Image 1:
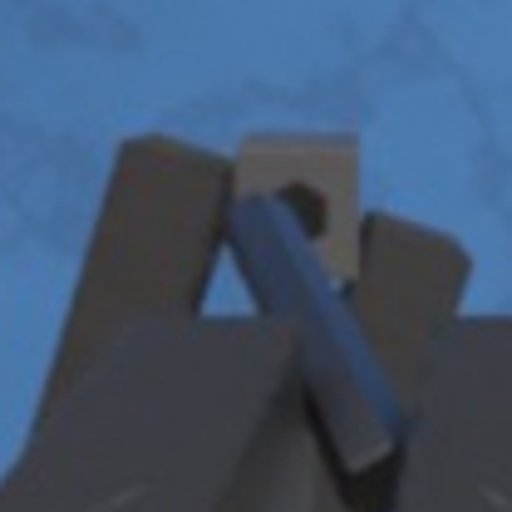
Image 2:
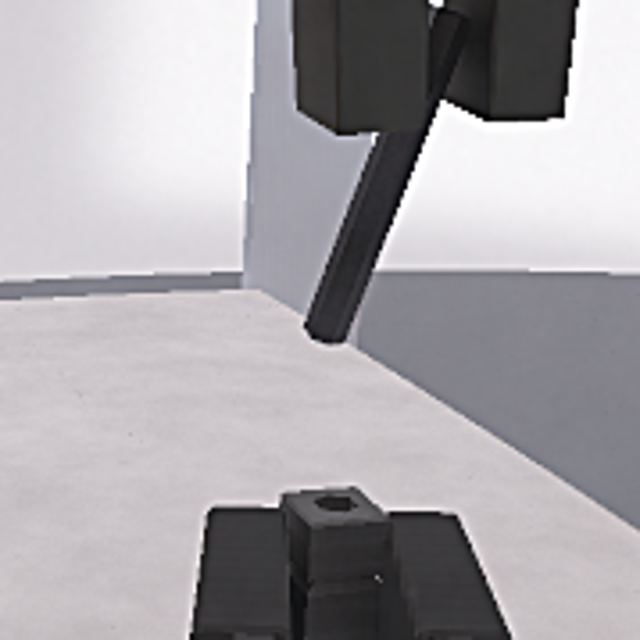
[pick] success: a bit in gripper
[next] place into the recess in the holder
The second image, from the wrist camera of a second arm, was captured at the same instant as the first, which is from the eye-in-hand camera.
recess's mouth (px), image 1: (297, 214)
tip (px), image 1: (256, 222)
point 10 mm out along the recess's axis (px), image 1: (293, 229)
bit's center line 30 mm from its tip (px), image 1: (359, 426)
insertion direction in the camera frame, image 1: [-0.13, -0.22, 0.97]
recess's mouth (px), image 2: (335, 503)
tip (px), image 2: (322, 337)
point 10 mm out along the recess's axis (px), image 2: (341, 416)
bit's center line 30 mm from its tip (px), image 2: (427, 71)
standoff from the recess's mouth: 18 mm
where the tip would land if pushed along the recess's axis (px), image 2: (313, 500)
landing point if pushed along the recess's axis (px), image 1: (269, 196)
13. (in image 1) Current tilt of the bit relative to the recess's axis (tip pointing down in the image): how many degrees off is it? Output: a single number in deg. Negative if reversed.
-14
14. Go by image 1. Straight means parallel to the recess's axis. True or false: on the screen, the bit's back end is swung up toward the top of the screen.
False
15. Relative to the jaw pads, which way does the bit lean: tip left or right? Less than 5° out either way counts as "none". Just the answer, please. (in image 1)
left
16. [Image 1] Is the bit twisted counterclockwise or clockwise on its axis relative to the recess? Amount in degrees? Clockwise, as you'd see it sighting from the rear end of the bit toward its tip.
0°
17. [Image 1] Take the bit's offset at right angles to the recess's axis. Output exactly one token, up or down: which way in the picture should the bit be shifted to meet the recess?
down
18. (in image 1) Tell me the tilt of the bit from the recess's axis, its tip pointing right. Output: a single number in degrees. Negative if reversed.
-12
